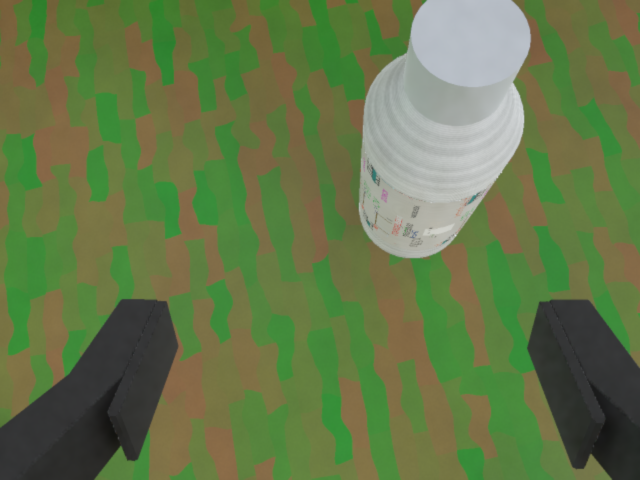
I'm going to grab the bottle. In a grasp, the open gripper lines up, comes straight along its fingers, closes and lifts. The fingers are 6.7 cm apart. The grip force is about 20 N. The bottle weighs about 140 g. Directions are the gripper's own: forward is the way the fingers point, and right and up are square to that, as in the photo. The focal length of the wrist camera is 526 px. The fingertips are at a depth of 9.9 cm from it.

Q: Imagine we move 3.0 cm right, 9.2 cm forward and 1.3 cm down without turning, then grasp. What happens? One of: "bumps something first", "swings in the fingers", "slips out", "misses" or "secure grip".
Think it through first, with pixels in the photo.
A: Open fingertips: (339, 166) and (537, 163)
Their height above the table: 6.7 cm
Way in: clear.
The fingers overlap it by 2.6 cm from their tips.
Width at the pads: 4.7 cm
Once gripped, the pads press on it about 10° from head-on.
Weight: about 140 g
Center of mass: (427, 160)
The pads can hold that.
Answer: secure grip
